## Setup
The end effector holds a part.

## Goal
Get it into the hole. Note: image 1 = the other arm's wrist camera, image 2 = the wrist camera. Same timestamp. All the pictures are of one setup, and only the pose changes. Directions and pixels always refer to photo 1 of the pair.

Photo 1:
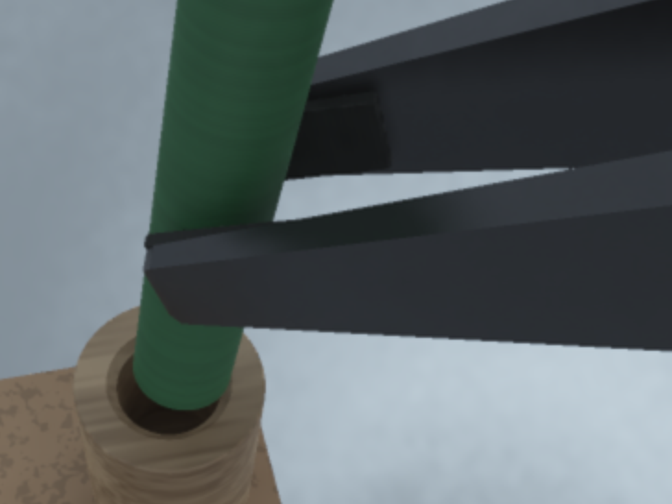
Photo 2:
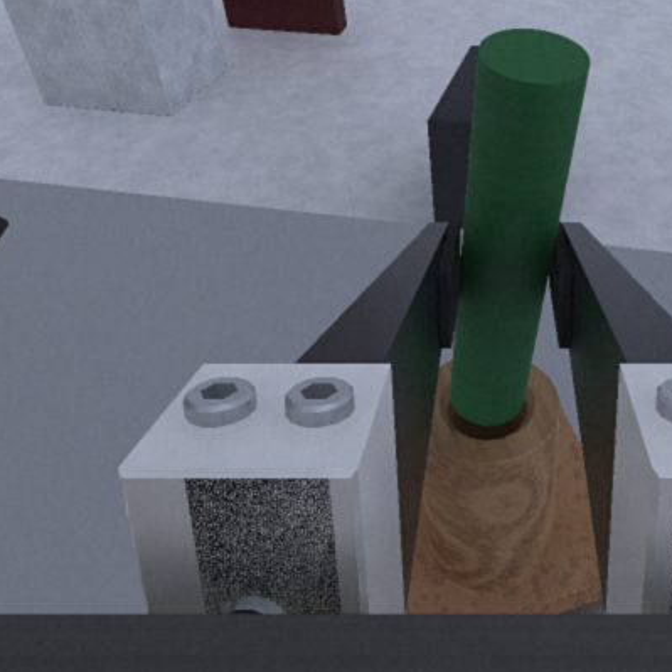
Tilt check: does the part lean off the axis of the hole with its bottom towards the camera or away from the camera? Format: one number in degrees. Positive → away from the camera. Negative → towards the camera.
-5
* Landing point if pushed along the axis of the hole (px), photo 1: (182, 383)

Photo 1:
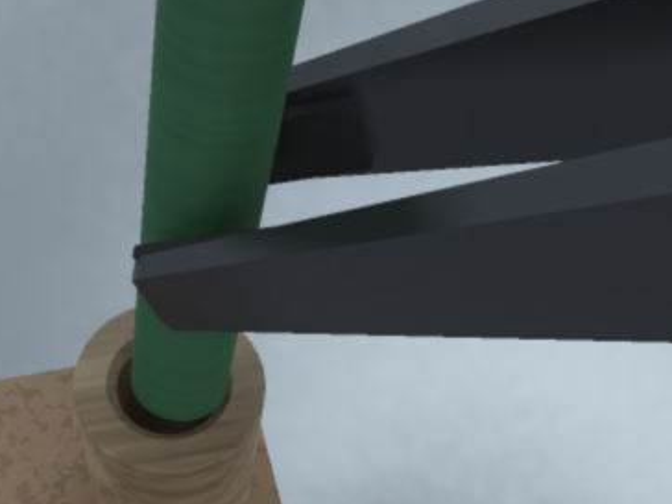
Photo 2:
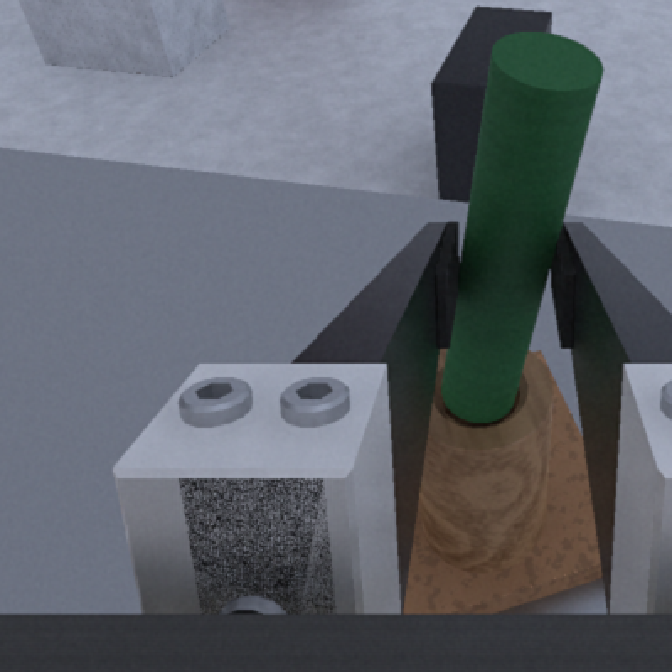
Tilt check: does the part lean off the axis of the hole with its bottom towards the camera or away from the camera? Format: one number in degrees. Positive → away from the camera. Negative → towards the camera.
-8
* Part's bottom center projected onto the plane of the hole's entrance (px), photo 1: (179, 384)

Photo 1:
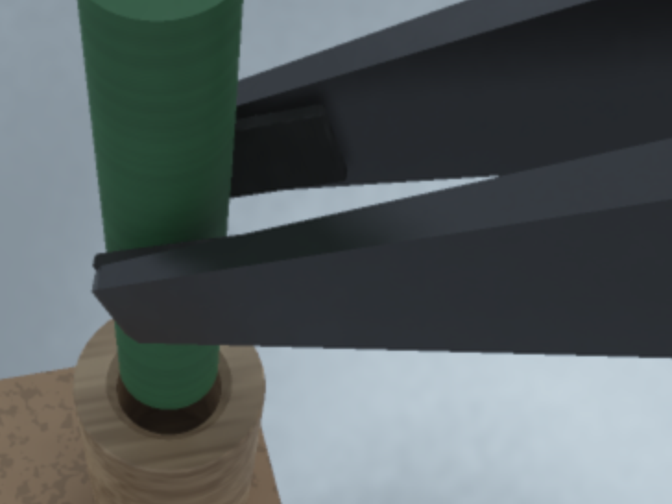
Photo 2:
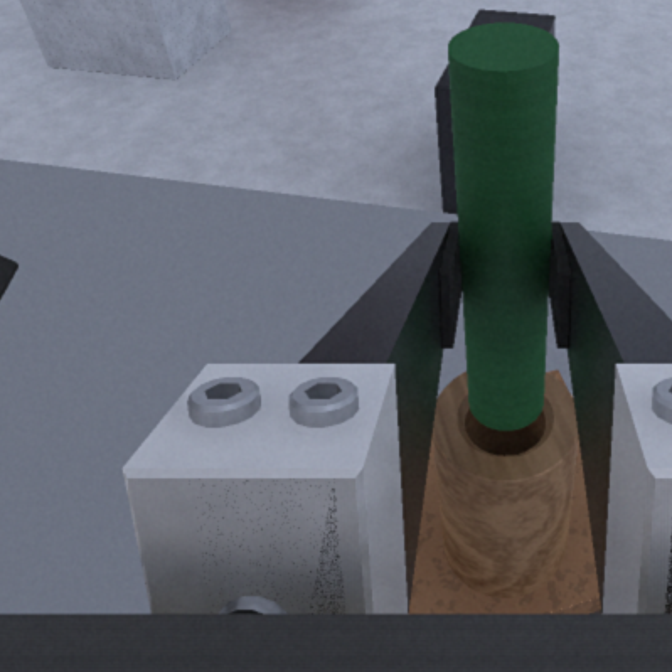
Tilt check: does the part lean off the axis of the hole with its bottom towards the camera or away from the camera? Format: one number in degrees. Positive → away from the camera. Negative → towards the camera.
0
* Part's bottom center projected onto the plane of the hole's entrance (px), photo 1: (169, 381)
